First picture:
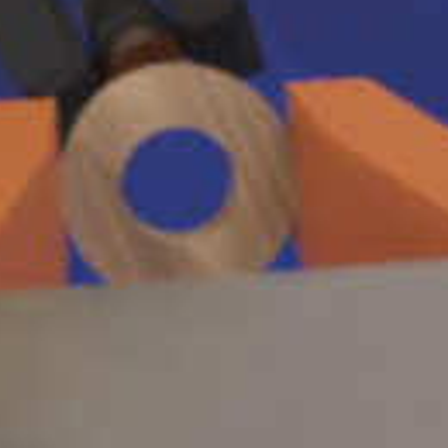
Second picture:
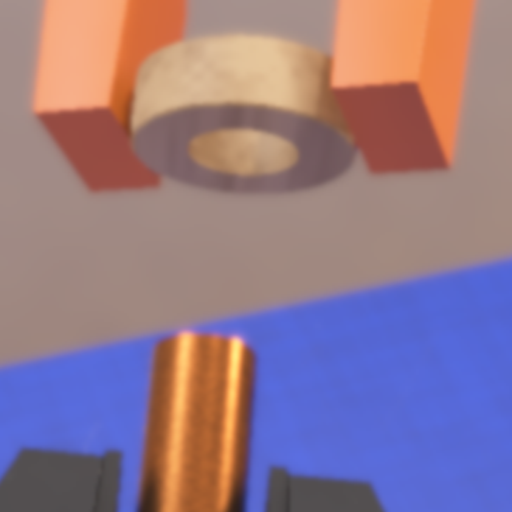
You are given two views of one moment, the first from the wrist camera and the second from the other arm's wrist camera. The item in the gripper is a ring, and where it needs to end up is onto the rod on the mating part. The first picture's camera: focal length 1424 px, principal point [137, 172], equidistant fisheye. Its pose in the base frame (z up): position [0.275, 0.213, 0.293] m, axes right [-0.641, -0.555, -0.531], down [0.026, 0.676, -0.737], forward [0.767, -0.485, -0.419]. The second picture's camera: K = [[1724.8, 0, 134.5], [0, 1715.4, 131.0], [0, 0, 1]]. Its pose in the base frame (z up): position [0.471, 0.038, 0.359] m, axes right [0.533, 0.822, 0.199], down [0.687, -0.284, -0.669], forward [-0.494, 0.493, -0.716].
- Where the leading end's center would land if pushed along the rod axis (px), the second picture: [224, 382]
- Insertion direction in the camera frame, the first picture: [-0.06, -0.20, 0.98]
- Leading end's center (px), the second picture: [242, 152]
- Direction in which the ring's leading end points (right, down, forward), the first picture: [-0.03, -0.09, 1.00]

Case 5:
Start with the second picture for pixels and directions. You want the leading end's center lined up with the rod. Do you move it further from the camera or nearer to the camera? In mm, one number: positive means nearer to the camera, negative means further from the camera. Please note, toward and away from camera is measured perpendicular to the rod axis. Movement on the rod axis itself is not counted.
6
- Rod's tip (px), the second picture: [205, 354]

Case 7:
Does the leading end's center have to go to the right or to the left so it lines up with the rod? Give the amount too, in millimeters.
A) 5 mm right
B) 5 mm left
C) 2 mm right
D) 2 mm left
D

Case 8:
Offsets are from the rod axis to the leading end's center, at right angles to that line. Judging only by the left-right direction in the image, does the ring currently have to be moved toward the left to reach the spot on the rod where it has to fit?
Yes
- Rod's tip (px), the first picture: [152, 80]
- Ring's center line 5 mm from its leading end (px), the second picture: [245, 110]
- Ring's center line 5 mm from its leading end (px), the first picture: [178, 182]

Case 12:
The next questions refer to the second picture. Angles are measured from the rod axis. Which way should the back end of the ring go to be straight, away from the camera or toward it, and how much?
Away from the camera, 6 degrees.

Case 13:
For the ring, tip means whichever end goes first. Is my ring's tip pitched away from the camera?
Yes.
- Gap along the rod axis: 26 mm
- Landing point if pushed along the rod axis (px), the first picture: [157, 134]
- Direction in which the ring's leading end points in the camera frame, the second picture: [-0.09, 0.91, -0.41]
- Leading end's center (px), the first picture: [175, 177]

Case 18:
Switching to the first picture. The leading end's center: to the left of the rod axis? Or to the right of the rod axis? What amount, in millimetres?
Right, 1 mm

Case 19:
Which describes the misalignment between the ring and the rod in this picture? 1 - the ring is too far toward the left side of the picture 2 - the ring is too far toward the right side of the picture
2

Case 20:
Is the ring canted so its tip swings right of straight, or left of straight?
Right

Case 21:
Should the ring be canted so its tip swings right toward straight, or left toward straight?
Left
